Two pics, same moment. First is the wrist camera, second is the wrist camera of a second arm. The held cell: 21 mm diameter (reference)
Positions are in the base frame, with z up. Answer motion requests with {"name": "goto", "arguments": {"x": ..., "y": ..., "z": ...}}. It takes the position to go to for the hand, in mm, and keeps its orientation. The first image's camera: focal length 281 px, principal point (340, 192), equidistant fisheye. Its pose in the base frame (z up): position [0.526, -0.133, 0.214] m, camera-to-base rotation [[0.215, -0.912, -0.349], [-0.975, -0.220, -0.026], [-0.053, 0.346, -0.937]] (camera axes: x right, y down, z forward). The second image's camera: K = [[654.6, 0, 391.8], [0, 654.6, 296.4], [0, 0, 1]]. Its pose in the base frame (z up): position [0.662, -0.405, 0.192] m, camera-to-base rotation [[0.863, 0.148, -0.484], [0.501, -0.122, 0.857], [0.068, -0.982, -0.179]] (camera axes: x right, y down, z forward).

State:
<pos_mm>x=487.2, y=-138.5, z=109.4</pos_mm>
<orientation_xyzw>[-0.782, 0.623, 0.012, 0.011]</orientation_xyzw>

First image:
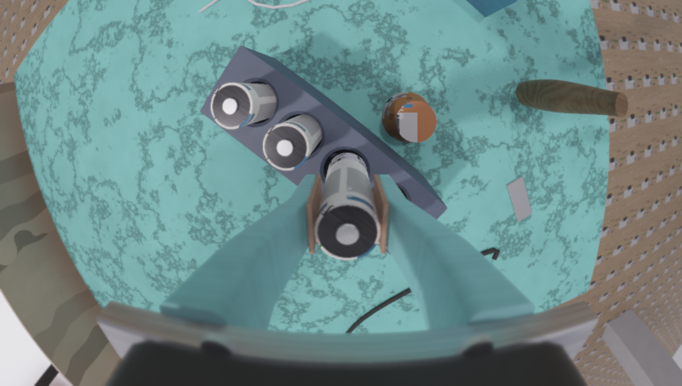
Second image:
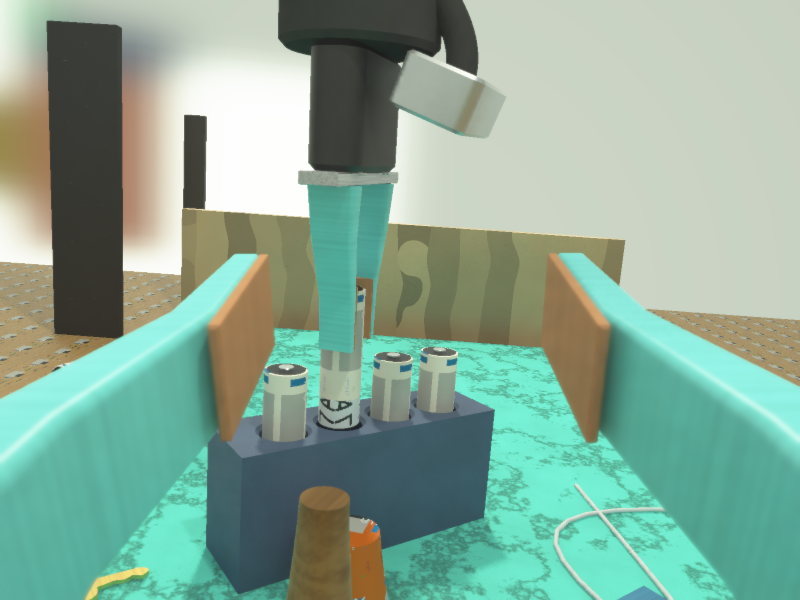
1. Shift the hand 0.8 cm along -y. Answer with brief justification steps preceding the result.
Now at x=487.2, y=-138.5, z=109.4
Move by x=0.0, y=-8.0, z=0.0
x: 487.2 + 0.0 = 487.2
y: -138.5 - 8.0 = -146.5
z: 109.4 + 0.0 = 109.4
Answer: {"name": "goto", "arguments": {"x": 487.2, "y": -146.5, "z": 109.4}}
